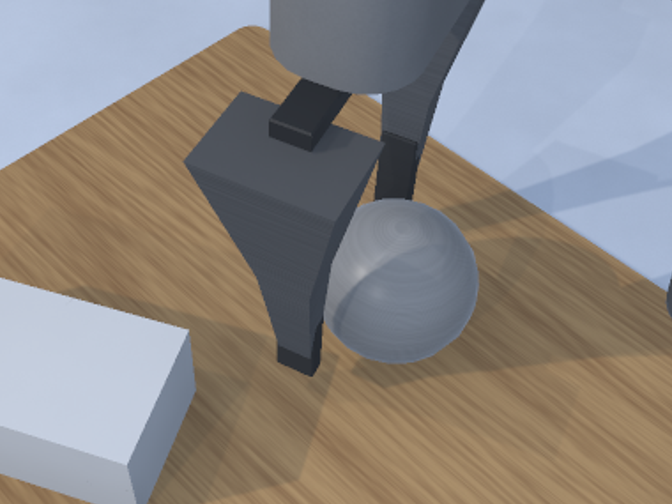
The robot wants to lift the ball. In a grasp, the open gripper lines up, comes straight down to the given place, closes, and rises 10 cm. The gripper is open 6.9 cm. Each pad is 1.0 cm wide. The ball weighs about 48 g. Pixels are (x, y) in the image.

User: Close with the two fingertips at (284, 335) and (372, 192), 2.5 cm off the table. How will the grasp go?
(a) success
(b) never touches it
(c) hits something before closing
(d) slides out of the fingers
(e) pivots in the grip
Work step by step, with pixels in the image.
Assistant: Way in: clear.
The fingers overlap it by 2.2 cm from their tips.
They meet a corner or a slope.
That's too steep for friction to hold.
Answer: d
